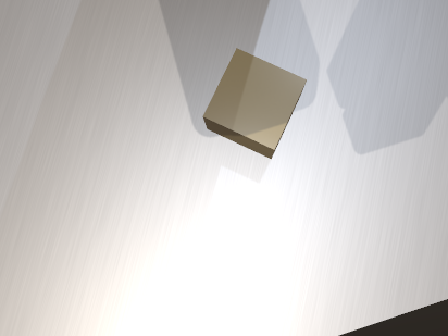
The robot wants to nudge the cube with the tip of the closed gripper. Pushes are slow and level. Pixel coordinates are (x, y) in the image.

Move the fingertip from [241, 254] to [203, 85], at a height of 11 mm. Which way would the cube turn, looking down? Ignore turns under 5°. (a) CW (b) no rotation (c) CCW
a
